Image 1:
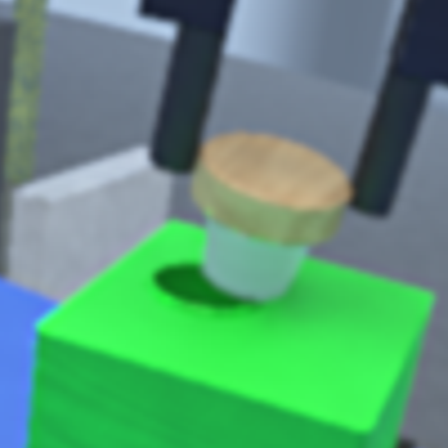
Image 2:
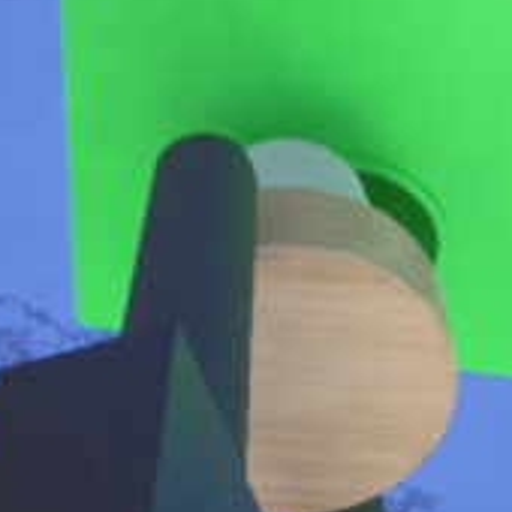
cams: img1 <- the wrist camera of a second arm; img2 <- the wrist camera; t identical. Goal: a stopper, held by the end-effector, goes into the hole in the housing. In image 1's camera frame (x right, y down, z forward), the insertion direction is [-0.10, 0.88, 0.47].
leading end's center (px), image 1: [245, 274]
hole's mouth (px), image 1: [206, 284]
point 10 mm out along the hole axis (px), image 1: [211, 252]
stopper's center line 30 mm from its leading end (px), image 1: [271, 184]
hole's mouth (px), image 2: [343, 242]
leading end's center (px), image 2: [285, 207]
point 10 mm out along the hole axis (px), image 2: [340, 293]
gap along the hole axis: 2.1 mm
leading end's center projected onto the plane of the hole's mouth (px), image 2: [287, 197]
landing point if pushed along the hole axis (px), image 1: [244, 281]
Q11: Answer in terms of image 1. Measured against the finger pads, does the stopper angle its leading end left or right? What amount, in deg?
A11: 0°
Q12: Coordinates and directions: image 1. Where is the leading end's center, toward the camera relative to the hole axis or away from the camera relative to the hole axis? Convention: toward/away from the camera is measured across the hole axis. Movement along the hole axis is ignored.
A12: away
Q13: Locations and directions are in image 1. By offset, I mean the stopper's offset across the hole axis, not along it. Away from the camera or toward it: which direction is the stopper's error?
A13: Away from the camera.
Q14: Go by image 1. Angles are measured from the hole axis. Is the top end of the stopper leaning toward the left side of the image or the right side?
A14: Right side
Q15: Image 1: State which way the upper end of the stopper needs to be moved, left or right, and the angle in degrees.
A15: Left, 5 degrees
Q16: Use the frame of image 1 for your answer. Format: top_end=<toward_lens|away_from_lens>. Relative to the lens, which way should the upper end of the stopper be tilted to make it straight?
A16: top_end=away_from_lens
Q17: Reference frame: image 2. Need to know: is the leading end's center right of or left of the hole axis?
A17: left
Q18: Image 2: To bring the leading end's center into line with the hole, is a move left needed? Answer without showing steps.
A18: no
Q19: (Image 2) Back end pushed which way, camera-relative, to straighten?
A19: Away from the camera.
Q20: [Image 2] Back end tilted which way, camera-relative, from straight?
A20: Toward the camera.
